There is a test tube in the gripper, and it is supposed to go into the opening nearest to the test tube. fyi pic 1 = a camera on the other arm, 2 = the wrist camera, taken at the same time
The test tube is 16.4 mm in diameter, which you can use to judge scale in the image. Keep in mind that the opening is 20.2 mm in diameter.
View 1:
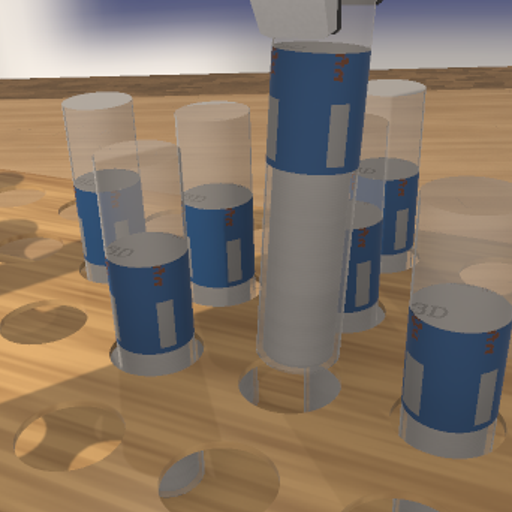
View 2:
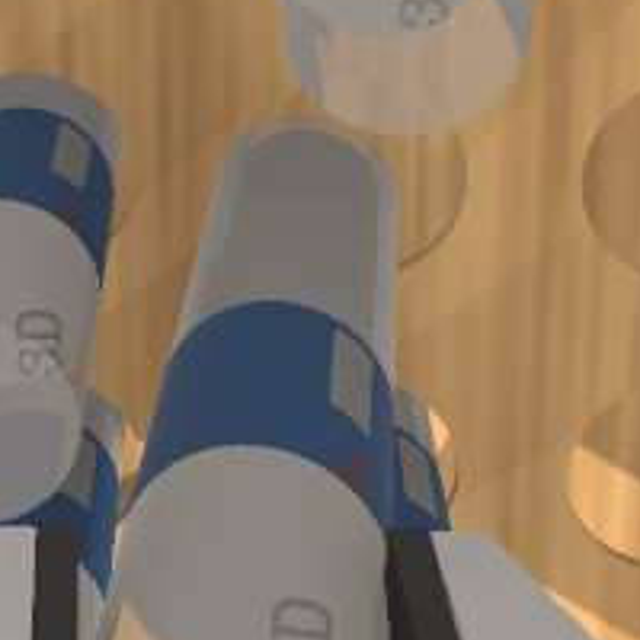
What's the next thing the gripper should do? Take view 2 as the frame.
Tilt the test tube's back end 5 degrees to the right and 3 degrees further from the camera, pivoting on its tip. Move the test tube 4.7 mm to the right. Then slide it straight in.

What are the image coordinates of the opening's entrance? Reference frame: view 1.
x=289, y=381

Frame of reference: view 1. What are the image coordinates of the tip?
x=297, y=355

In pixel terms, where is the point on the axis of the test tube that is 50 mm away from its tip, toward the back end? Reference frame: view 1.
x=317, y=100

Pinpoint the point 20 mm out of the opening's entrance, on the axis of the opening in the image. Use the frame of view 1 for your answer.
x=289, y=292

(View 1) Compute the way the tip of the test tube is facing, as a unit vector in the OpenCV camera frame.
[-0.03, 0.91, 0.42]

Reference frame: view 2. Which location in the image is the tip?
x=306, y=194

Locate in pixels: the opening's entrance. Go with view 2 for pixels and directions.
x=357, y=178

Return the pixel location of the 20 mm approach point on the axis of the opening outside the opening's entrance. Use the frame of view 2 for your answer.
x=373, y=278

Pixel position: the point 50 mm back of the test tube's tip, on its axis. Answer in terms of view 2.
x=264, y=491

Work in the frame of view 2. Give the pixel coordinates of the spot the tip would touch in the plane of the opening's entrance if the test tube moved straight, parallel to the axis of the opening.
x=305, y=180

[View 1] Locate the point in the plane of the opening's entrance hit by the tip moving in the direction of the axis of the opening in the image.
x=297, y=368

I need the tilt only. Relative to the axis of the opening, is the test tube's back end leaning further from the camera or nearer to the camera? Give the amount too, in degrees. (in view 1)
Further, 4 degrees

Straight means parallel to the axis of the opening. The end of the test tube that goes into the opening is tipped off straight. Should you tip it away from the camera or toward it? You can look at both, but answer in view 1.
away
